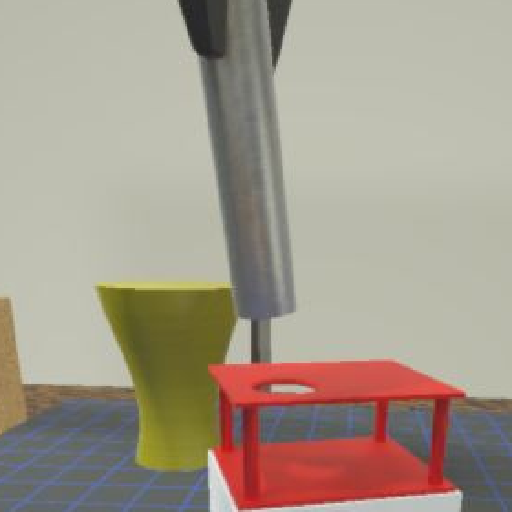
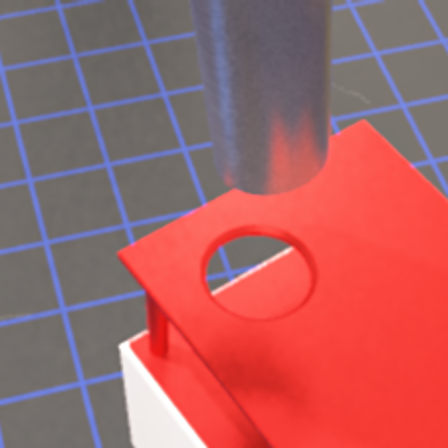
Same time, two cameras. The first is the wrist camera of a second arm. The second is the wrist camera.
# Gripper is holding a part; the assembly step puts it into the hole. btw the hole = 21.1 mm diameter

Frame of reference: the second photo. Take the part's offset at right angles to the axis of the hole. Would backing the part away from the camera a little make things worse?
Yes
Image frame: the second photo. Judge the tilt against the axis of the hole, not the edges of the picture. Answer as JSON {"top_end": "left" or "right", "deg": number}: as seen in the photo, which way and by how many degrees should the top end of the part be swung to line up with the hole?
{"top_end": "right", "deg": 10}
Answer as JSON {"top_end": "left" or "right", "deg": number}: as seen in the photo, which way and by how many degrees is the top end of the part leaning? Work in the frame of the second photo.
{"top_end": "left", "deg": 10}
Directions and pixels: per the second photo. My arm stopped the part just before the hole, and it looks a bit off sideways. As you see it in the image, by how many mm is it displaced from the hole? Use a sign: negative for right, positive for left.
+1 mm
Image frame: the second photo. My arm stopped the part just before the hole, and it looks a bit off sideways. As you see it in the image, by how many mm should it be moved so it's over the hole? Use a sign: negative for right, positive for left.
-1 mm
